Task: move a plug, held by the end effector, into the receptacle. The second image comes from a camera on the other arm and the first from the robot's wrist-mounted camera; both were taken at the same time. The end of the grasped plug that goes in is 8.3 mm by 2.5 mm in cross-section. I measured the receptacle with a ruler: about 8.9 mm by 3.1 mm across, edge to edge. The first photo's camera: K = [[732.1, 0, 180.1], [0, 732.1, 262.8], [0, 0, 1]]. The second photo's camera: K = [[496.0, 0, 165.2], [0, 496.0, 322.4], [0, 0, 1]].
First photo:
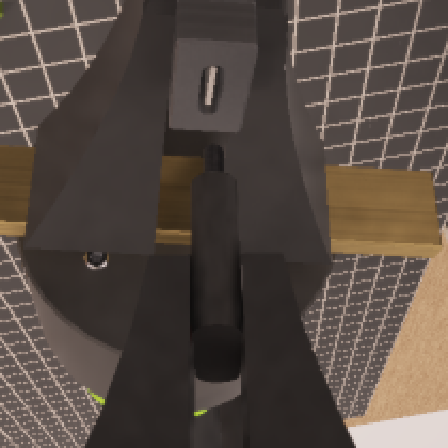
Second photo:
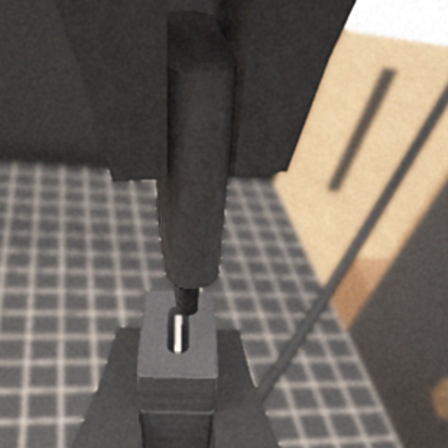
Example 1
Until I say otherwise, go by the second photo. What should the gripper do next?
Turn the plug 7° clockwise, as seen from its rear end. Move the plug 1 mm to the left and 3 mm further from the camera. Then slide it straight in.
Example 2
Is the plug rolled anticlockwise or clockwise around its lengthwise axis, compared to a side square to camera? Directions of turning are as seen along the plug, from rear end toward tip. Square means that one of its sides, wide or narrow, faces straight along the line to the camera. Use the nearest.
anticlockwise
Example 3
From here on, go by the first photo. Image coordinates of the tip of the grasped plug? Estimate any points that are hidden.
(213, 164)
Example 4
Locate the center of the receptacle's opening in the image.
(210, 90)
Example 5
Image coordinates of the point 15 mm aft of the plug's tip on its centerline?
(215, 261)
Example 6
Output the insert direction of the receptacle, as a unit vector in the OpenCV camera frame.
[0.01, -0.84, 0.54]
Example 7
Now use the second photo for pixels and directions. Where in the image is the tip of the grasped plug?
(184, 292)
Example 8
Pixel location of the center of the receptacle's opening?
(178, 328)
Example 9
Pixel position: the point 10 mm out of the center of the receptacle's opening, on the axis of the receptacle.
(179, 274)
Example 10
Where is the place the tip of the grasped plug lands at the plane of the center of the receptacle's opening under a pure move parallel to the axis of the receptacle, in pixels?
(182, 347)
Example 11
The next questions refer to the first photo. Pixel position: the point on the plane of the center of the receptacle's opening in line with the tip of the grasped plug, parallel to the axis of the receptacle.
(212, 108)
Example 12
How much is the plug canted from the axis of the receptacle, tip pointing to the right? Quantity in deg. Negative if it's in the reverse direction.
0
